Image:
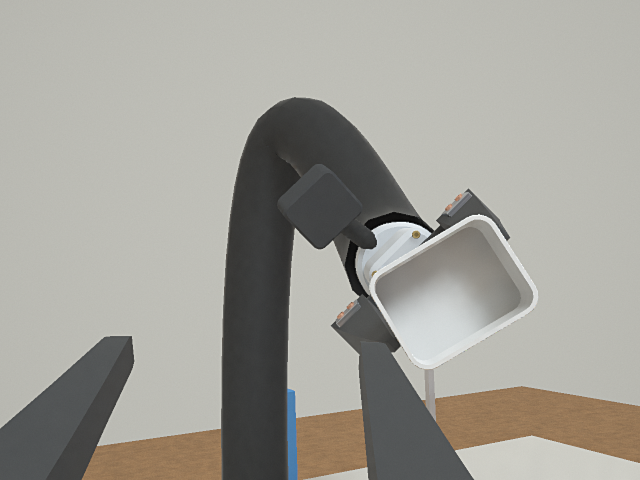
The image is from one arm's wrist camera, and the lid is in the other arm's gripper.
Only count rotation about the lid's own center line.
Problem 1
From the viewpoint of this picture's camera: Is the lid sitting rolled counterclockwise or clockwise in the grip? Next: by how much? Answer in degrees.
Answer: 14° clockwise

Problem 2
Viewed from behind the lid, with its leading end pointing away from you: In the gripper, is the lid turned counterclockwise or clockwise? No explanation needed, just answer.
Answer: counterclockwise

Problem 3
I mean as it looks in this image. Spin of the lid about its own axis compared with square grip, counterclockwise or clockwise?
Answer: clockwise
